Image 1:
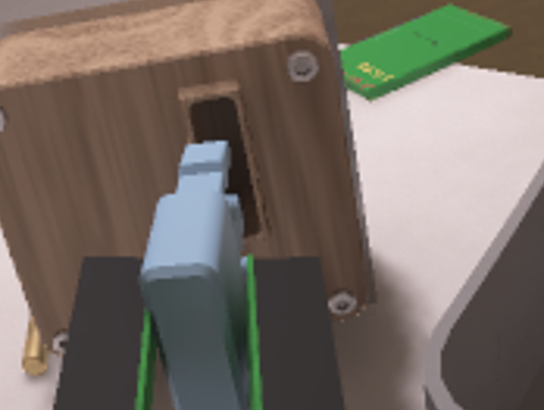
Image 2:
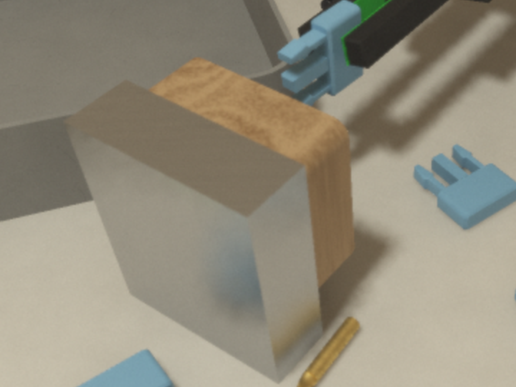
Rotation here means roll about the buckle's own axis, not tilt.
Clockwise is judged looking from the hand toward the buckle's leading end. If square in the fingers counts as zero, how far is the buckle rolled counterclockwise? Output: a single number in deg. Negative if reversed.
10

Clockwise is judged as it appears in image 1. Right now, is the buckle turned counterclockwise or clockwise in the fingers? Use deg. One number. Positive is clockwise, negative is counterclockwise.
-10

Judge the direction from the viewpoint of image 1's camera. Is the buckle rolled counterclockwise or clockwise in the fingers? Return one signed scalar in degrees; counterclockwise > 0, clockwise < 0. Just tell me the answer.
10

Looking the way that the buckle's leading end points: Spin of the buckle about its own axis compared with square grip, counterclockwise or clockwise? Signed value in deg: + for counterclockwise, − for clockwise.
10
